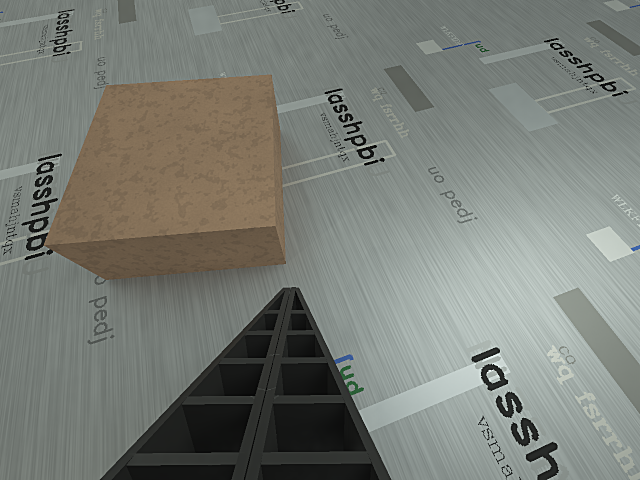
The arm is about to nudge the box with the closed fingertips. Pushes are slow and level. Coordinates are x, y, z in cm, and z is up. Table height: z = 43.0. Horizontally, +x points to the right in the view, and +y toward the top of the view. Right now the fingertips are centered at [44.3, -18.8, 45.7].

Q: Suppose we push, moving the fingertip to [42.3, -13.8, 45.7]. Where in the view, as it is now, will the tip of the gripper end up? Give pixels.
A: [248, 187]

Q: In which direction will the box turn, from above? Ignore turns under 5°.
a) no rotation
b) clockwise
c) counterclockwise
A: c

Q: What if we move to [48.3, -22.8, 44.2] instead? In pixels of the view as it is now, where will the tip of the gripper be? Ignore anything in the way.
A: [417, 443]

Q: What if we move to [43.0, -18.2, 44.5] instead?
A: [261, 299]
